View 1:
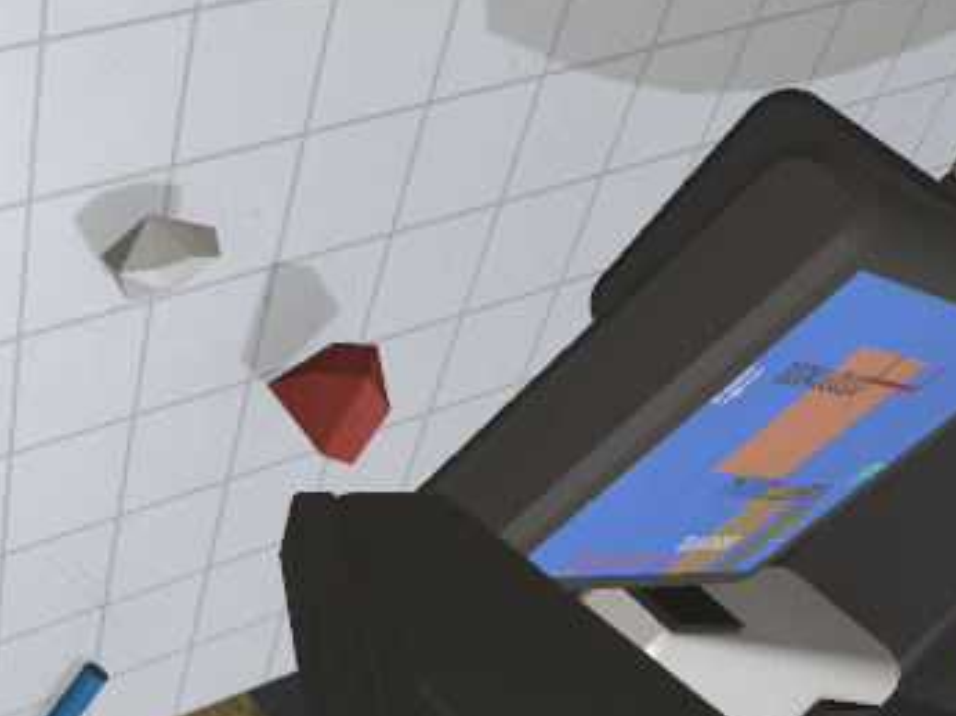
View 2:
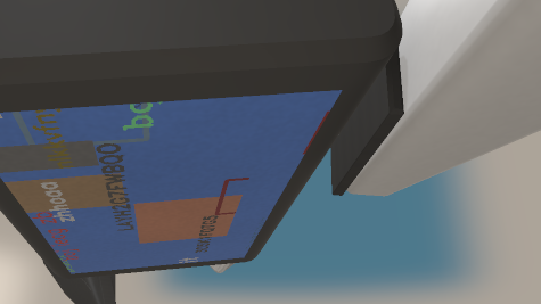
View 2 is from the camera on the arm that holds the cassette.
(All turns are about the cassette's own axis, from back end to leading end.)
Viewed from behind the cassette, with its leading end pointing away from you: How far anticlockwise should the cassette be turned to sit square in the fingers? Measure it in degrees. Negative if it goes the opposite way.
-10
